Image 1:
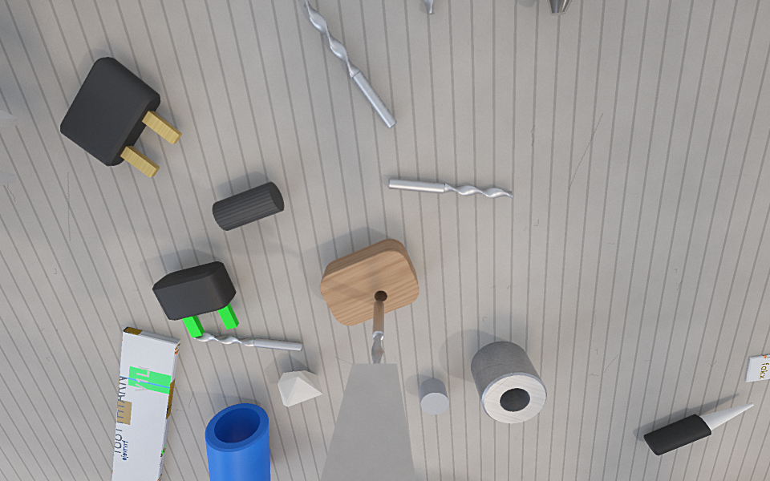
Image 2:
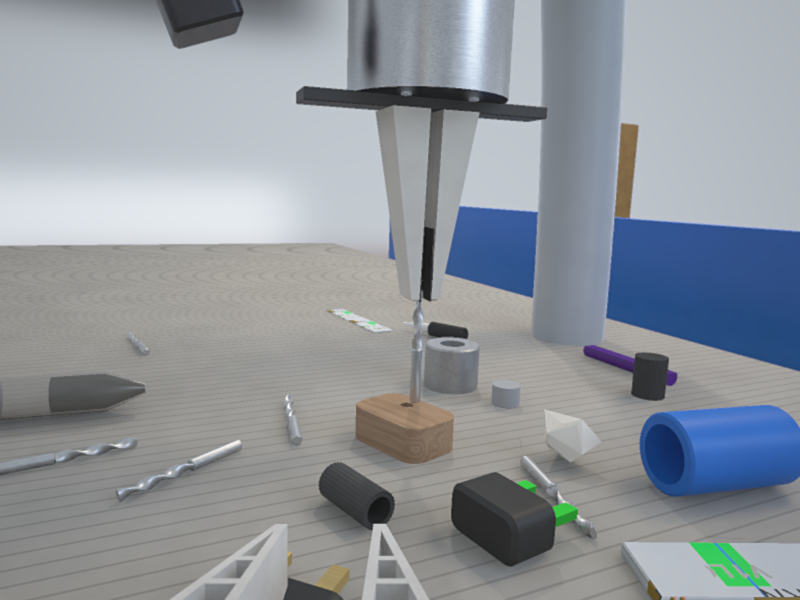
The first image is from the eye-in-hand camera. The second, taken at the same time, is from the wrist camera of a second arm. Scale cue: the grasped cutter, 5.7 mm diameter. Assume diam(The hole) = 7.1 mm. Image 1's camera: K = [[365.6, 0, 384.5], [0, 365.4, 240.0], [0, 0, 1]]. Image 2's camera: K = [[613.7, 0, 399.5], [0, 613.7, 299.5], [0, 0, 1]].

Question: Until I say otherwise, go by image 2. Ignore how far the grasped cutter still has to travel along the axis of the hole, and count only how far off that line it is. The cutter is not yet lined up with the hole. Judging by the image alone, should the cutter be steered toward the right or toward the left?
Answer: Toward the left

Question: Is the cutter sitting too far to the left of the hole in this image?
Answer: No
